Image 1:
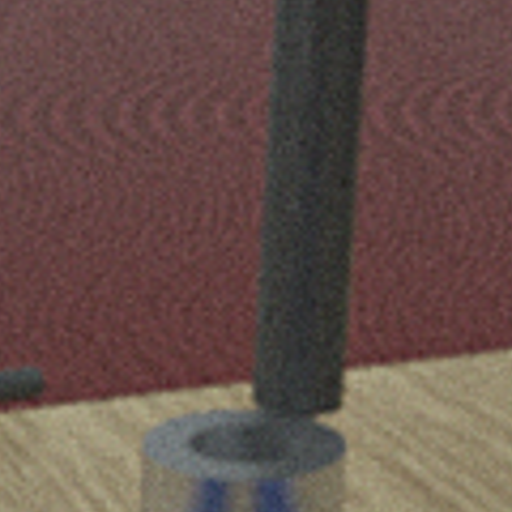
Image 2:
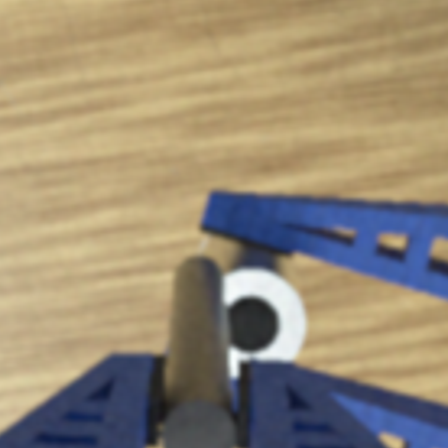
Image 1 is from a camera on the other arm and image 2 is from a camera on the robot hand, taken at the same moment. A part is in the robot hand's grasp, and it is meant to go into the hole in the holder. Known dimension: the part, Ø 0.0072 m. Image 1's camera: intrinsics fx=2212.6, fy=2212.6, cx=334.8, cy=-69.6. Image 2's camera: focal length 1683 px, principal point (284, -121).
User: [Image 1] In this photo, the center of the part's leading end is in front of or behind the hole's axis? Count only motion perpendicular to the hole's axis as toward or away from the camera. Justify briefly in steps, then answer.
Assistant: Image 1: tip at (297, 401), hole at (244, 443)
Image 2: tip at (198, 281), hole at (250, 324)
Let g be the gap along the axis, d the offset away from image 1's camera, and s the offset to the right in image 1
s ≈ 3.9 mm
In image 1 it looks 3.2 mm out along the axis: 0.94 g + 0.34 d = 3.2
In image 2 it looks -6.8 mm across the axis (right is positive): -0.94 d + 0.35 s = -6.8
Solving: g = 0.3 mm, d = 8.7 mm
Answer: Behind

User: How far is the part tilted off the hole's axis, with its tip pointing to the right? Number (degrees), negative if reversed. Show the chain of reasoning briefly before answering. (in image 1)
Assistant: Tip at (297, 401)
20 mm back along its center line: (313, 149)
If it were straight, that would be at (304, 148)
The difference has a component of 8.9 px to the right
At about 13.08 px/mm, that's 8.9 / 13.08 = 0.7 mm
Its tail end leans asin(0.7 / 20) = 2° that way, so its tip points to the left
Answer: -2
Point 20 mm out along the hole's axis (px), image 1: (251, 177)
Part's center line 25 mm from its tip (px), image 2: (198, 324)
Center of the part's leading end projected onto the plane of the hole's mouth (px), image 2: (198, 280)
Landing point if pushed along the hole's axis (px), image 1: (297, 405)

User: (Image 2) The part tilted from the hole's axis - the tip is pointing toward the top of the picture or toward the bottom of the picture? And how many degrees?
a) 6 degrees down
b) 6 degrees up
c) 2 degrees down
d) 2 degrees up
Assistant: c

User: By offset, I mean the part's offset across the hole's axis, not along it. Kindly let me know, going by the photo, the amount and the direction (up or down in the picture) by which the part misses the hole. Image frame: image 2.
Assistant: Up, 6.1 mm

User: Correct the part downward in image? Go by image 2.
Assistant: Yes
